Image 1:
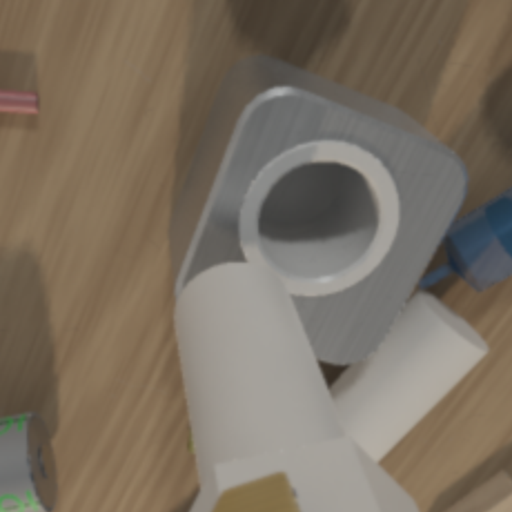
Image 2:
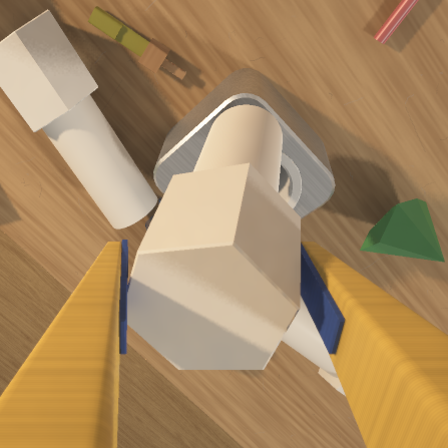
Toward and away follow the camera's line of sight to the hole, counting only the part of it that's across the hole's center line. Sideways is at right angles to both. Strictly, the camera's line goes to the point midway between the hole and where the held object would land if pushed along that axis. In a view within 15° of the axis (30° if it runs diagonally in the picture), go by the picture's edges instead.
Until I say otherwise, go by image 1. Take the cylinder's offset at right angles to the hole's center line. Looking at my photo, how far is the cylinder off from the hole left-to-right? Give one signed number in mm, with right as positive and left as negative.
-27.3 mm
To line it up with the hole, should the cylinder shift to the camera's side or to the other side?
the camera's side
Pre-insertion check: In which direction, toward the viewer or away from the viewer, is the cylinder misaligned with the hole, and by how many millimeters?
Away from the viewer, 7.1 mm
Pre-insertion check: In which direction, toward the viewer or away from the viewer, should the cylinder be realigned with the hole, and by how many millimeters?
Toward the viewer, 7.1 mm
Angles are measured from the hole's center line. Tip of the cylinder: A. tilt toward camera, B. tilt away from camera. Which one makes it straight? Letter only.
B
